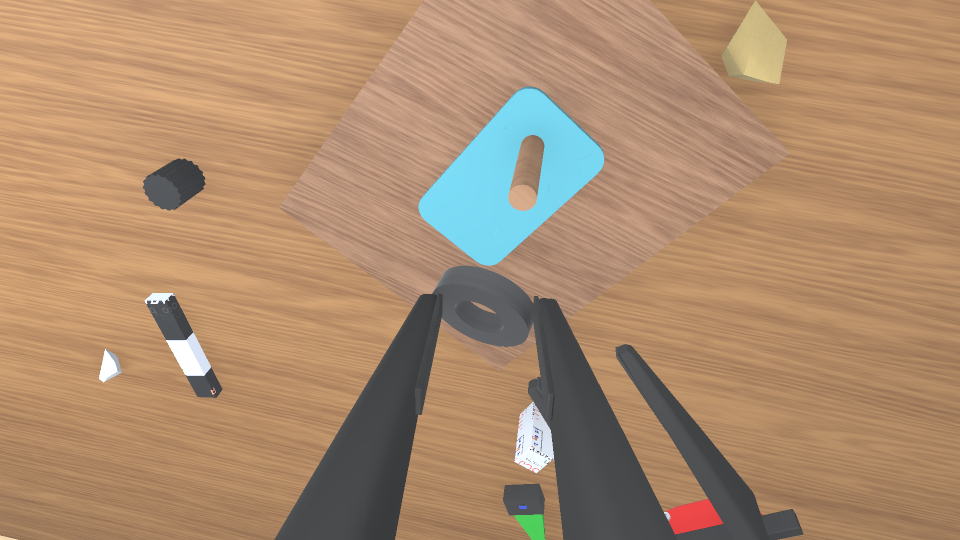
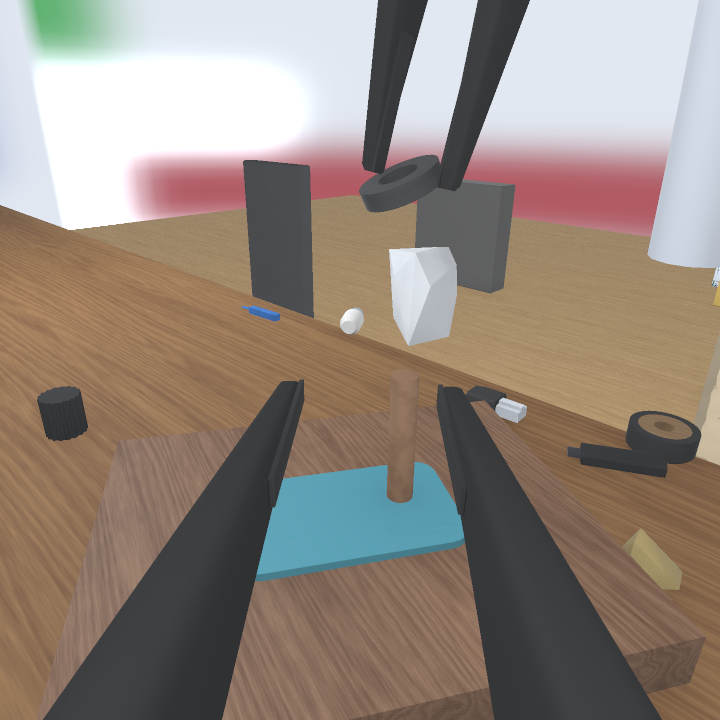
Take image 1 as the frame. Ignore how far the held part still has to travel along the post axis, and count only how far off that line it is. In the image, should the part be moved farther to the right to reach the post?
Yes
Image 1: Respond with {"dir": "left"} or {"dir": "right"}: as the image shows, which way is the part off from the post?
{"dir": "left"}
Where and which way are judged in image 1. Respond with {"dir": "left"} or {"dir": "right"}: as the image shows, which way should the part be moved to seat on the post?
{"dir": "right"}
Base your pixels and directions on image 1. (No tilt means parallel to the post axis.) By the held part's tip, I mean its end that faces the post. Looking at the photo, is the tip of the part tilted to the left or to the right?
To the right.
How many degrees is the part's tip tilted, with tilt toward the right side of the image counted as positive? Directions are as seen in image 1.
10.9°
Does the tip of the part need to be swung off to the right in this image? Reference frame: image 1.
No.
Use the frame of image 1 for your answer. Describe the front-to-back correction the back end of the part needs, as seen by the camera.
Leaning toward the camera
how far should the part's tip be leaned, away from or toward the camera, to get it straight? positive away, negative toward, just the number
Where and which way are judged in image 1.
+22.6°
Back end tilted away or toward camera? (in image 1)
away
